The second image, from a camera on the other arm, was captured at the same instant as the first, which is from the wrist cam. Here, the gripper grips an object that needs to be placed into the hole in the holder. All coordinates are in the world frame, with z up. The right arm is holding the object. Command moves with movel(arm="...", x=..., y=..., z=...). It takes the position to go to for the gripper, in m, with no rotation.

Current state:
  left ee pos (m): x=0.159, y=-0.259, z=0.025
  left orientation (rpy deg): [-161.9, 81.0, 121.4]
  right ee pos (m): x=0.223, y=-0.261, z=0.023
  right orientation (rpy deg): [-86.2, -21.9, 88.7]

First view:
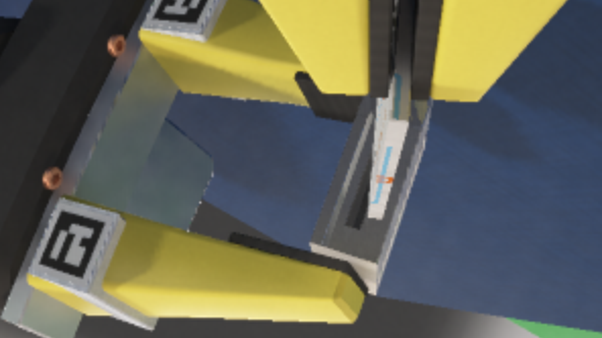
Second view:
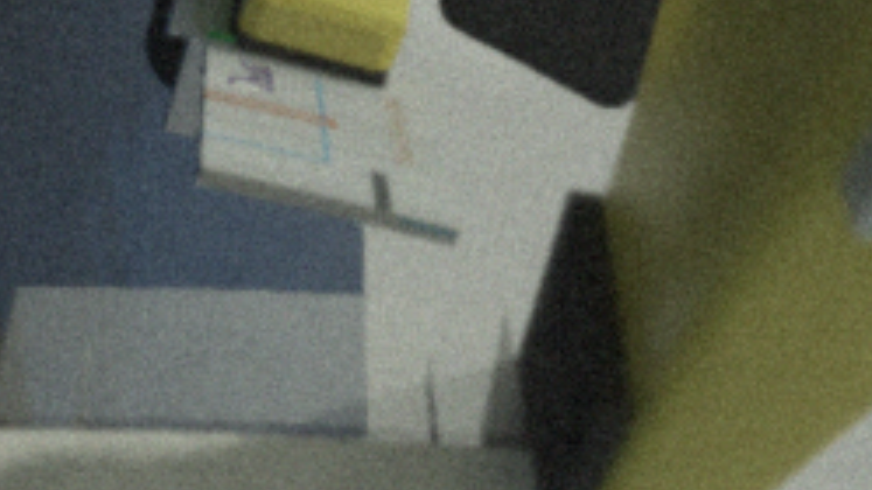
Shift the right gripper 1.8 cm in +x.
movel(arm="right", x=0.241, y=-0.261, z=0.023)
